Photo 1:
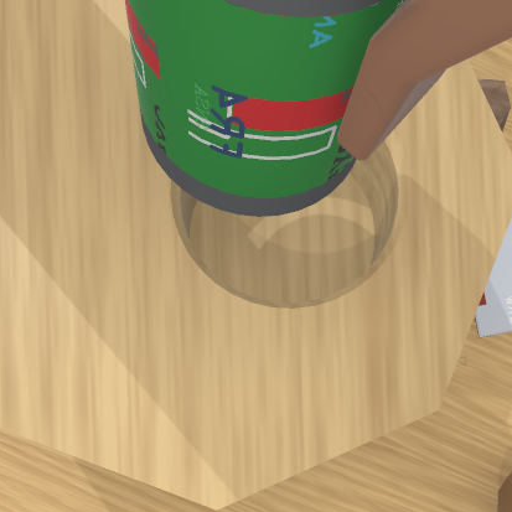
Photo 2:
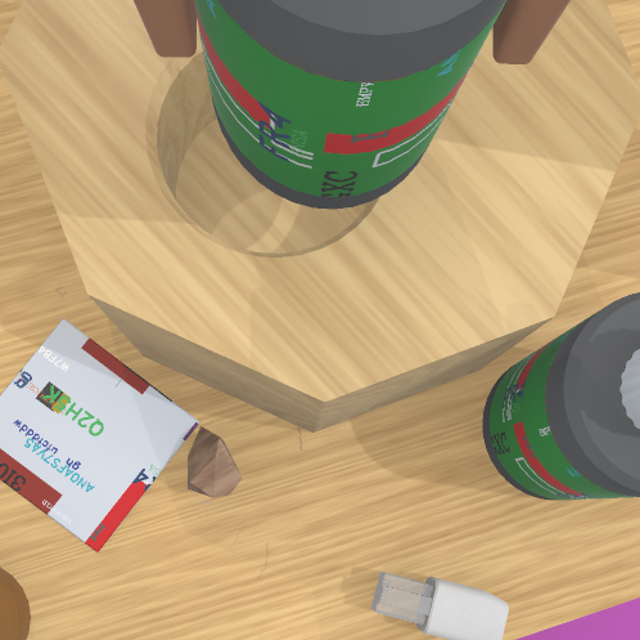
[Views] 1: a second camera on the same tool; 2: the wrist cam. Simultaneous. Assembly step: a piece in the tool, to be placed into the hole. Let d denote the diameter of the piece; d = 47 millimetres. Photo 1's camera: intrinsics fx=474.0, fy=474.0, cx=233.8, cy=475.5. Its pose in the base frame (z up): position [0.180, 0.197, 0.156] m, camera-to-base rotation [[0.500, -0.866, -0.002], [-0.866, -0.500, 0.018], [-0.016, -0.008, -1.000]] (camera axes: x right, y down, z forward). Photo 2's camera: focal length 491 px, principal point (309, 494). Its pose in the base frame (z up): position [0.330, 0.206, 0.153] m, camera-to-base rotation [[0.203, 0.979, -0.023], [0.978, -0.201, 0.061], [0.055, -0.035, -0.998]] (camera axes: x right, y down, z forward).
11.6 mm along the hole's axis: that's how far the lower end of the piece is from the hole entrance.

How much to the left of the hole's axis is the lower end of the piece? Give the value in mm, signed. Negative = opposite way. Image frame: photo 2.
-11.6
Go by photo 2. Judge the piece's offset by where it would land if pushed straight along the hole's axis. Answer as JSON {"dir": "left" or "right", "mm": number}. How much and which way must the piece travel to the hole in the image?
{"dir": "left", "mm": 11.6}
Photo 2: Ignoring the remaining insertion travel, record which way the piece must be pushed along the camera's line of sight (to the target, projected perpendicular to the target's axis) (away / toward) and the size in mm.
Toward, 0.9 mm
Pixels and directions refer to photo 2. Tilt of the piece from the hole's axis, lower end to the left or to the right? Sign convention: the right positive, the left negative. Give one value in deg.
-1.3
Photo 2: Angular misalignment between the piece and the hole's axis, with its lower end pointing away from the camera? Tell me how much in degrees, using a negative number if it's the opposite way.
8.8
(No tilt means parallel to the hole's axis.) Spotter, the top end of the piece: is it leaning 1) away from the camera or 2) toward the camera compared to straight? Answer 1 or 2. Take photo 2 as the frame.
2
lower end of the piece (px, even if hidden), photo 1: (253, 121)
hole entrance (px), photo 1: (289, 189)
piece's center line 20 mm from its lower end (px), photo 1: (266, 20)
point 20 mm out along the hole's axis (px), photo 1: (300, 126)
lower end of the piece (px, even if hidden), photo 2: (327, 92)
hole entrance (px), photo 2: (271, 135)
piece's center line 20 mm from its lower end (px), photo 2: (339, 8)
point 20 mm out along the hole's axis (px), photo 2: (269, 53)
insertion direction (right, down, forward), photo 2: [-0.05, 0.03, 1.00]
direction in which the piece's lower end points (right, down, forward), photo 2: [-0.07, -0.12, 0.99]
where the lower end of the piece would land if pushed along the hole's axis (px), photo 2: (322, 135)
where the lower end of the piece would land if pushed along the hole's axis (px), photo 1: (252, 158)
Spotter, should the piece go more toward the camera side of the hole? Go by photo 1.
Yes
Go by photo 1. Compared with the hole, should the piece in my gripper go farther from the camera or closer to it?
It should go closer to the camera.
